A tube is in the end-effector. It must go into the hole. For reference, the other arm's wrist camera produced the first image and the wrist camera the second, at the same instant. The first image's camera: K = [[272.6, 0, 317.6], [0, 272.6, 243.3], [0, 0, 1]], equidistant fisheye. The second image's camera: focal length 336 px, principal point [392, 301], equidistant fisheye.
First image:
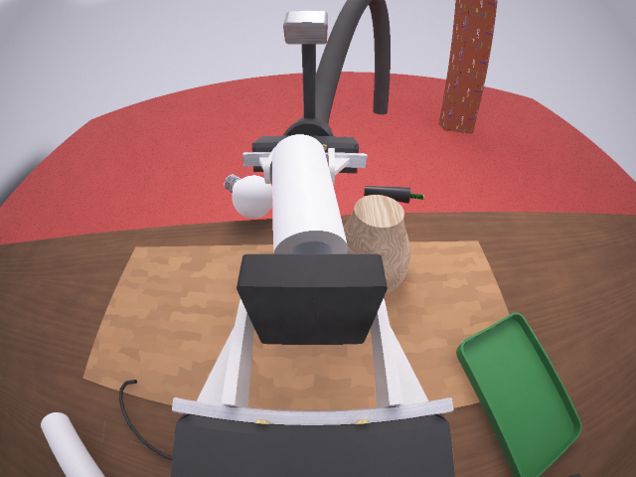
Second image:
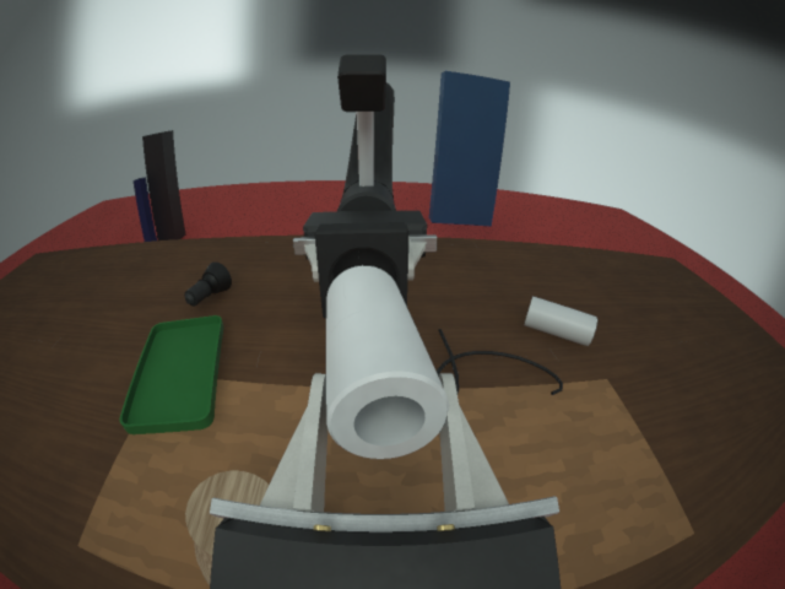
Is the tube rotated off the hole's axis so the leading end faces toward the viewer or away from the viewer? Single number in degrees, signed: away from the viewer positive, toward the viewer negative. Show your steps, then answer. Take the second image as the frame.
Leading end at [363, 300]
50 mm back along its center line: [374, 352]
If it were straight, that would be at [361, 359]
The difference has a component of 7.2 px toward the viewer
At about 1.89 px/mm, that's 7.2 / 1.89 = 3.8 mm
Its back end leans asin(3.8 / 50) = 4° that way, so its leading end points away from the viewer
Final answer: +4

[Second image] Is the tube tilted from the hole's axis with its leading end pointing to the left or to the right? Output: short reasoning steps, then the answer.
Leading end at [363, 300]
50 mm back along its center line: [374, 352]
If it were straight, that would be at [361, 359]
The difference has a component of 13.0 px to the right
At about 2.44 px/mm, that's 13.0 / 2.44 = 5.3 mm
Its back end leans asin(5.3 / 50) = 6° that way, so its leading end points to the left
Final answer: left
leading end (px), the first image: [311, 254]
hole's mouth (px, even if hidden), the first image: [310, 293]
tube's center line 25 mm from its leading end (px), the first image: [306, 219]
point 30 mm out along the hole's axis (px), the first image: [311, 245]
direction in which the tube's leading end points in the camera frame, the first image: [0.12, 0.79, -0.60]
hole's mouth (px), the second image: [364, 281]
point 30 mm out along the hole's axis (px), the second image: [363, 306]
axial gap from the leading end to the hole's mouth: 23.8 mm
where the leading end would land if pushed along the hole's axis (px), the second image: [364, 280]
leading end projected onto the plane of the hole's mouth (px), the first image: [310, 293]

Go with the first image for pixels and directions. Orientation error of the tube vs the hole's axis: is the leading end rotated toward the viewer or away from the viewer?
away
